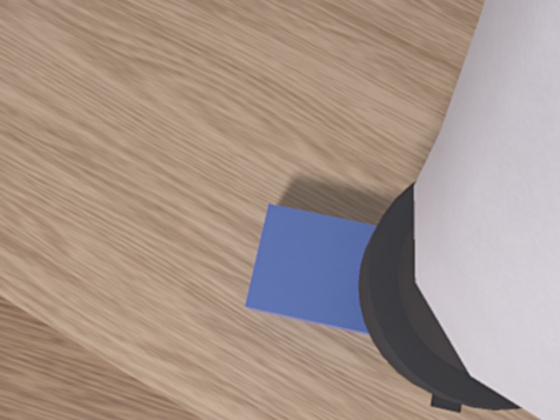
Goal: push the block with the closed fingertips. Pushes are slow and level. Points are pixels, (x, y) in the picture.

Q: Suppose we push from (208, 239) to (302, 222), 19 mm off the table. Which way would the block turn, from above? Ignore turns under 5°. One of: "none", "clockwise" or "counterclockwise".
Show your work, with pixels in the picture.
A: In the picture, it goes mostly right.
The center of mass is at (324, 271).
The push's line passes above the center of mass.
Pushing right, above the center of mass, turns it clockwise.
Answer: clockwise
